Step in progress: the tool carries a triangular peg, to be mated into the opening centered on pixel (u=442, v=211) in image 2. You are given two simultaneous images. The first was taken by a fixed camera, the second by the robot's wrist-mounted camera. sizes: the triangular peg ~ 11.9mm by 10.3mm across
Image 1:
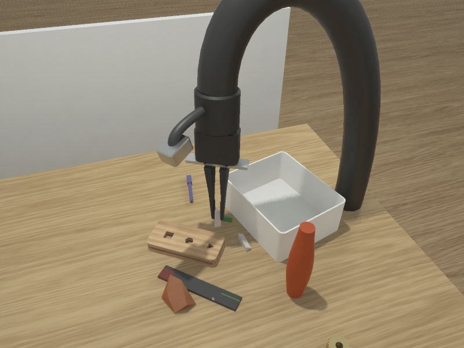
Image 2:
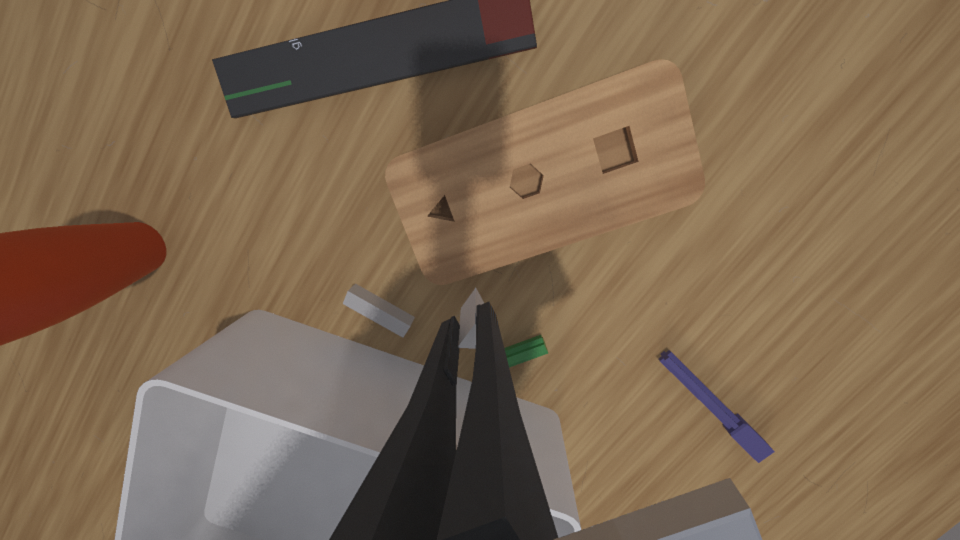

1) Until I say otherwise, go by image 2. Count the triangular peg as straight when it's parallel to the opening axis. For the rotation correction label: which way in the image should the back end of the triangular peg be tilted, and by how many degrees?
Left, 3°

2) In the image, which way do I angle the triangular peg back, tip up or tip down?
Tip down

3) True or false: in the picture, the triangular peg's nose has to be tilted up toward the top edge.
False

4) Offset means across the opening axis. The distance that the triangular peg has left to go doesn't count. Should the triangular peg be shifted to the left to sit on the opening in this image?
Yes

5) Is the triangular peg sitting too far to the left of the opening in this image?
No

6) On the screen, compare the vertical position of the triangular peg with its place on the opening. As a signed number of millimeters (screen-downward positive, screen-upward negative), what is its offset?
+38.3 mm

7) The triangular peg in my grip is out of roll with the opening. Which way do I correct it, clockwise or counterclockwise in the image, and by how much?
Clockwise, by 7°.

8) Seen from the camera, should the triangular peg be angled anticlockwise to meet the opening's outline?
No

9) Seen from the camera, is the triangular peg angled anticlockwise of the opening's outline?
Yes
